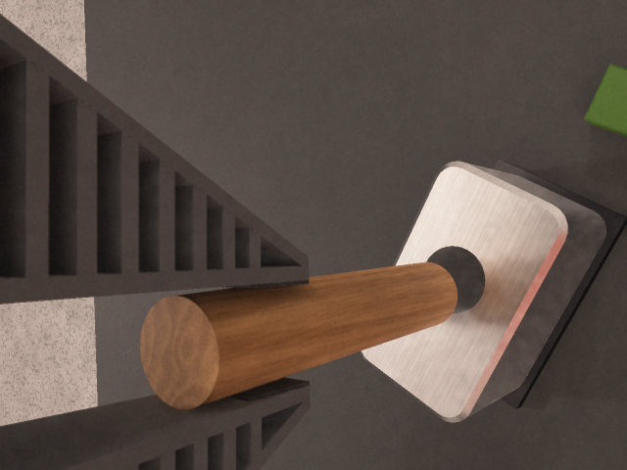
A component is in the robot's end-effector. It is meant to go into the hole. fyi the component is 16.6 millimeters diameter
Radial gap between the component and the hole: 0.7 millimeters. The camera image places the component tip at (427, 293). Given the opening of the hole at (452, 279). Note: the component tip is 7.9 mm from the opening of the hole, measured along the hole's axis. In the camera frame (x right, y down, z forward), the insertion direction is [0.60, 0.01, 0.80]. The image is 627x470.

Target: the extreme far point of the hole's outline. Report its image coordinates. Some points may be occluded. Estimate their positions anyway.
(422, 283)

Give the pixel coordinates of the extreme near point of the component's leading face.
(456, 289)

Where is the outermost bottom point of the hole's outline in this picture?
(458, 313)

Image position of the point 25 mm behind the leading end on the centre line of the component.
(380, 304)

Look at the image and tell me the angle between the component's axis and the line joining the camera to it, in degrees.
26°

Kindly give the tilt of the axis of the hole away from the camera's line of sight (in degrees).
24°

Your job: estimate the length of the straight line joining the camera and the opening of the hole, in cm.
16.9 cm

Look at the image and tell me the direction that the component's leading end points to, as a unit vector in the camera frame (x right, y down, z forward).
[0.57, -0.02, 0.82]

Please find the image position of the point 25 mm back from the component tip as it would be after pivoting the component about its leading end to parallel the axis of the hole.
(377, 301)

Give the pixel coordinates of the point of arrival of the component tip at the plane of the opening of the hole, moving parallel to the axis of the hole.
(440, 291)

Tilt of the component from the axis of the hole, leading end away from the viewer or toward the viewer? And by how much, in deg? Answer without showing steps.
Away, 1°

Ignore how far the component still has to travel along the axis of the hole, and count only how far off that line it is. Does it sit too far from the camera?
Yes.

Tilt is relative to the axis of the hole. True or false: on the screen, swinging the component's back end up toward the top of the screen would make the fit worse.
False
